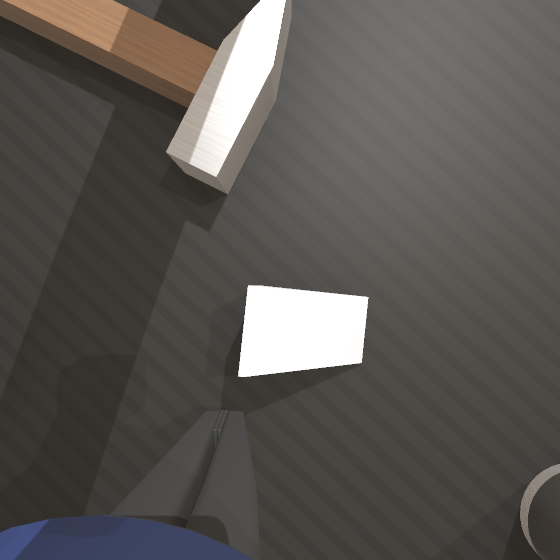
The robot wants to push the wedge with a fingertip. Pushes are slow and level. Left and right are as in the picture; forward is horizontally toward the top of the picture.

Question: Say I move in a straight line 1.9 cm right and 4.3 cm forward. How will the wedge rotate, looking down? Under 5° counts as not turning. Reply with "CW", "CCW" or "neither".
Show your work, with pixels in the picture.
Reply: The push goes from (224, 422) to (266, 328).
In the picture, it goes mostly up.
The center of mass is at (294, 325).
The push's line passes left of the center of mass.
Pushing up, left of the center of mass, turns it clockwise.
Answer: CW

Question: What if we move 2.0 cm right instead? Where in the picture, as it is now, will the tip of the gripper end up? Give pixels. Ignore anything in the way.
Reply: (268, 422)

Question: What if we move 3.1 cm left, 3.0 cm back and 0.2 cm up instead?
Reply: (154, 489)

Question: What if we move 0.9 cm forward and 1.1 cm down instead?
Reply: (229, 392)

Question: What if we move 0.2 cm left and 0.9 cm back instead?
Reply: (221, 441)
